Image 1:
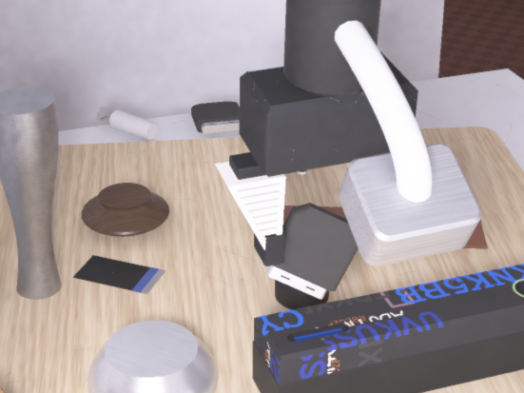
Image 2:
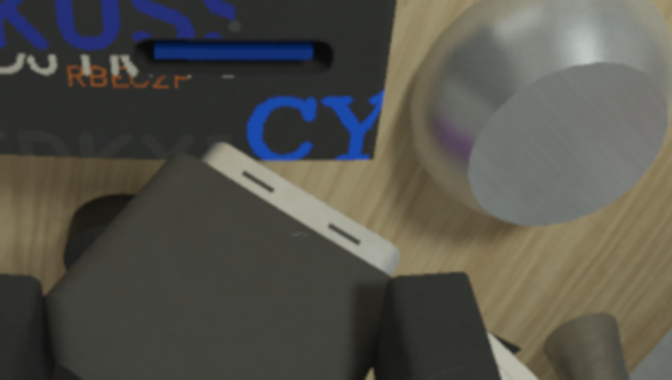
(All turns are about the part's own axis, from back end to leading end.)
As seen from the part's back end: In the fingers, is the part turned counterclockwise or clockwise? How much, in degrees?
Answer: Clockwise, 15 degrees

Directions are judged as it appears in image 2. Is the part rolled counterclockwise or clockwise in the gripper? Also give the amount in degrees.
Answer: Clockwise, 15 degrees

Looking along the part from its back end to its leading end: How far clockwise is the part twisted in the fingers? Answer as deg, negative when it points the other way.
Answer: 15

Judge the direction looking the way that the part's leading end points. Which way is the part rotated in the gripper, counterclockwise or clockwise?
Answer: Clockwise
